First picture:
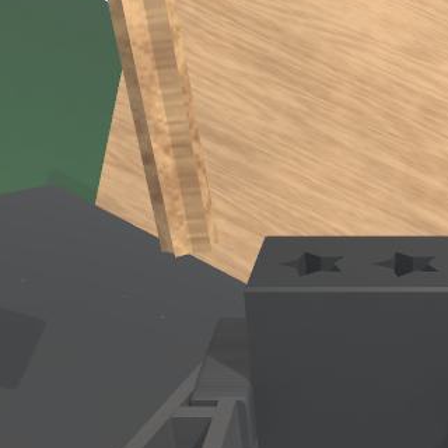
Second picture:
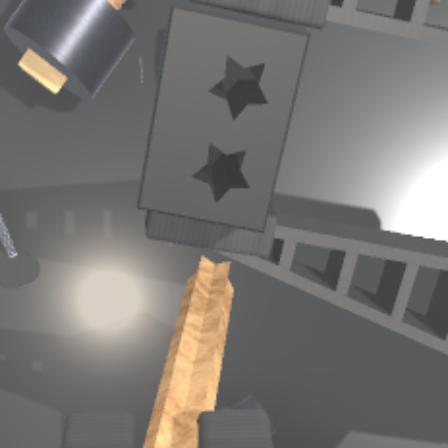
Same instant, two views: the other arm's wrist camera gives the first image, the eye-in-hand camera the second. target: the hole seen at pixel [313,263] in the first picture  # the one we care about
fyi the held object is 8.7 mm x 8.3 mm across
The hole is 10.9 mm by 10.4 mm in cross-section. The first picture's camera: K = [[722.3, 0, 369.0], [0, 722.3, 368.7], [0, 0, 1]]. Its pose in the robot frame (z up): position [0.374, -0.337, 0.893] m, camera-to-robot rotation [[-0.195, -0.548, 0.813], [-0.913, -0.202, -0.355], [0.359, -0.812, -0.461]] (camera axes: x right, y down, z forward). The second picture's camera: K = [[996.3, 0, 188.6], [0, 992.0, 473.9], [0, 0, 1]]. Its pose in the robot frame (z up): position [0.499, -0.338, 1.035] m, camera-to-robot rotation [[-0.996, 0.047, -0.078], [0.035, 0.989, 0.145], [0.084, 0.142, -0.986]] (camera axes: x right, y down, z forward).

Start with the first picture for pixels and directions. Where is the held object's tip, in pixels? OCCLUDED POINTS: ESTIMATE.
(191, 249)
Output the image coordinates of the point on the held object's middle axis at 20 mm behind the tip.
(163, 110)
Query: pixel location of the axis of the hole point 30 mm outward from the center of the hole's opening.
(305, 55)
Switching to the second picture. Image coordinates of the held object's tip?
(212, 276)
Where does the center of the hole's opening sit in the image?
(222, 172)
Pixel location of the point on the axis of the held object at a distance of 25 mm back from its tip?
(200, 333)
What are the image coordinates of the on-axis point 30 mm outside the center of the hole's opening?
(230, 214)
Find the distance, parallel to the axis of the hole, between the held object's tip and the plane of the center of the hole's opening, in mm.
3.1 mm
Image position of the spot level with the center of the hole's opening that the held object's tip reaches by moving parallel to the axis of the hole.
(211, 271)
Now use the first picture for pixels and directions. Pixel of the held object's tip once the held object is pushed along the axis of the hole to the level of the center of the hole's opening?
(193, 268)
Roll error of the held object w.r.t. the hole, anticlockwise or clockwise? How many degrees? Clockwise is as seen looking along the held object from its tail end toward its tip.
0.3 degrees anticlockwise
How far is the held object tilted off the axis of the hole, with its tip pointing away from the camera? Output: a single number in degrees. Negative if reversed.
-6.1
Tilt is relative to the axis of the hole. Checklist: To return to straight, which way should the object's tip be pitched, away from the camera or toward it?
The tip should be pitched 6.1° away from the camera.
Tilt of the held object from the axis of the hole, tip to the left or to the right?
right
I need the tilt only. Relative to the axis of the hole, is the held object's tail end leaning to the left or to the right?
left
